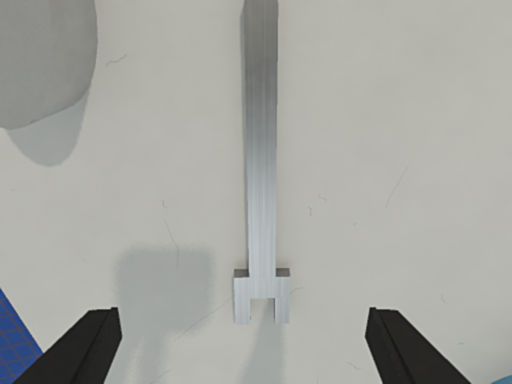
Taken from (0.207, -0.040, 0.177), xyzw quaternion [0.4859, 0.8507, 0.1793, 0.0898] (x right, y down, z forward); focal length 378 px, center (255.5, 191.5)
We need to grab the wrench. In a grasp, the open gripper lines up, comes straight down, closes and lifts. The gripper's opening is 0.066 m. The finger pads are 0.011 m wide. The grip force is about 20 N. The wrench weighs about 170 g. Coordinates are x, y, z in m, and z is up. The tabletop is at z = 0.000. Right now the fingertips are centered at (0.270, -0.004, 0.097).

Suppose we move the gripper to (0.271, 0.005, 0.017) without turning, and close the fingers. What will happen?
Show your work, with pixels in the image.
Open fingertips: (189, 209) and (329, 210)
Their height above the table: 0.017 m
Way in: clear.
Between the pads: nothing. They close 0.009 m short of it.
Answer: The fingers miss it, and close on air.
